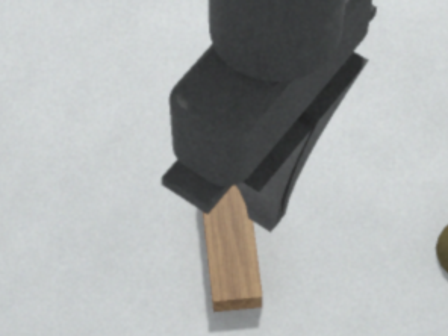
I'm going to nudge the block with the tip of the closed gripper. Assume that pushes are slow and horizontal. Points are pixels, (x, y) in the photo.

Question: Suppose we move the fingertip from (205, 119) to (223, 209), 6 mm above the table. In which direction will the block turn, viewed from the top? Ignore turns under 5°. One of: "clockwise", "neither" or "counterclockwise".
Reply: neither
